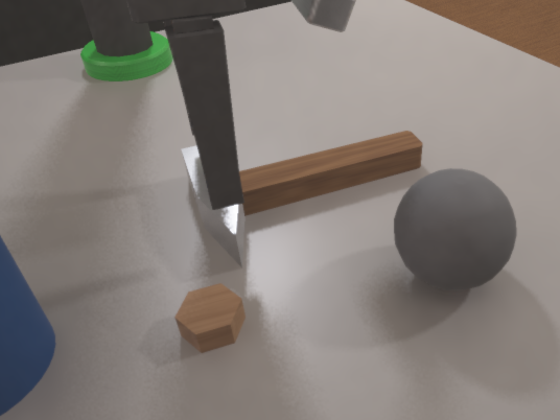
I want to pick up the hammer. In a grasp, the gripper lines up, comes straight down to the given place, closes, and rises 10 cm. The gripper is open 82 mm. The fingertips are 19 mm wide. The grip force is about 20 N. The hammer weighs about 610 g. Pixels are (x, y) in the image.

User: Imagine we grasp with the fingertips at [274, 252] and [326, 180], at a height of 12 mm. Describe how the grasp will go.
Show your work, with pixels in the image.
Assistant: Way in: a finger hits the hammer at [327, 170].
Answer: A finger hits the hammer on the way in.
